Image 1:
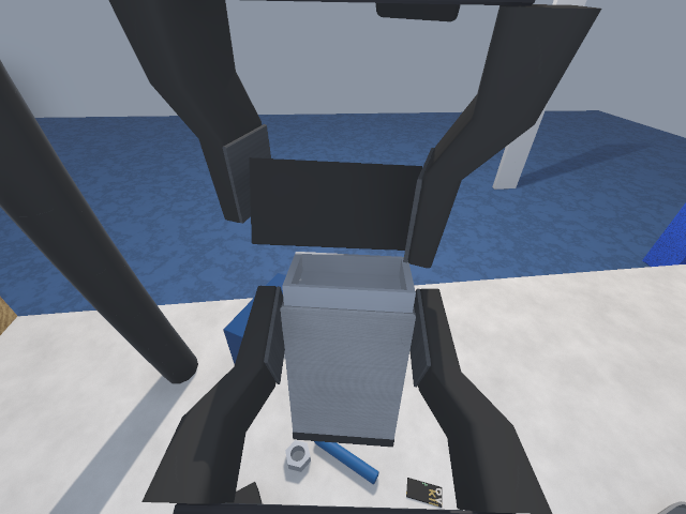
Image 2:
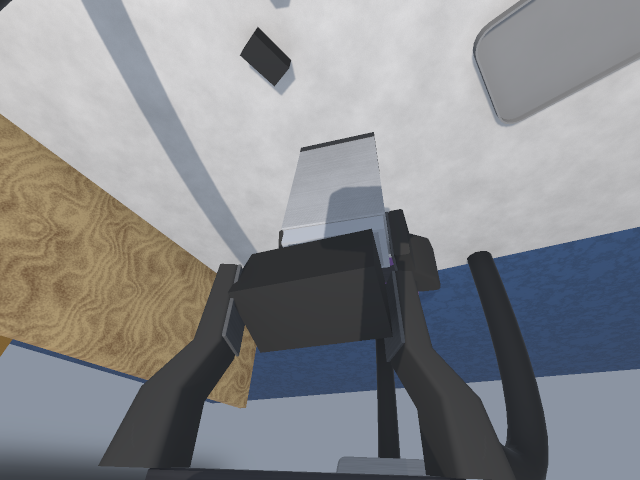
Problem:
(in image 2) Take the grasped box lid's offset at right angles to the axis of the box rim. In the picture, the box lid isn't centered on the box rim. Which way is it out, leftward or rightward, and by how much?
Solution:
Leftward, 7.0 mm
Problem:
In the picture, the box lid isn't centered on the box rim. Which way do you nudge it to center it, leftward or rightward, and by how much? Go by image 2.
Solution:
Rightward, 7.0 mm
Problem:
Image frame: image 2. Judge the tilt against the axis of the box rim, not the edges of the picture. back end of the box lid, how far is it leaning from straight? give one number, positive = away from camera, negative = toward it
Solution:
-15°
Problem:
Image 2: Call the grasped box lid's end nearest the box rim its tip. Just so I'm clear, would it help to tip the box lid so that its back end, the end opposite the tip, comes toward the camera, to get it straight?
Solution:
No
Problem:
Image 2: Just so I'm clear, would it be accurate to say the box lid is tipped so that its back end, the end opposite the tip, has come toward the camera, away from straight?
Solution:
Yes
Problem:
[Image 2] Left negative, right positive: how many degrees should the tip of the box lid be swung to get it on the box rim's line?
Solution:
-4°
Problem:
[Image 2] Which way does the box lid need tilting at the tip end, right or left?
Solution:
Left
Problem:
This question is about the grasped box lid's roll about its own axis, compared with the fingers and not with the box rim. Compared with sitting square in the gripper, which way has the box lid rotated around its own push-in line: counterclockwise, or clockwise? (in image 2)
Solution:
It has rotated counterclockwise, by 19 degrees.
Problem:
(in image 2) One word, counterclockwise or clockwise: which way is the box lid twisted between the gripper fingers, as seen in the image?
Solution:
counterclockwise
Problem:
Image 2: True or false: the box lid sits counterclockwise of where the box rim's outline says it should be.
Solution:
True.
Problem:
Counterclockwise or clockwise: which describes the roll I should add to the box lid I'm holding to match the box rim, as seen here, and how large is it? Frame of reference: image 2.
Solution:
Clockwise, 4°.
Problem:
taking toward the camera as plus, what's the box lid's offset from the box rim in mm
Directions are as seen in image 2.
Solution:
+1.2 mm
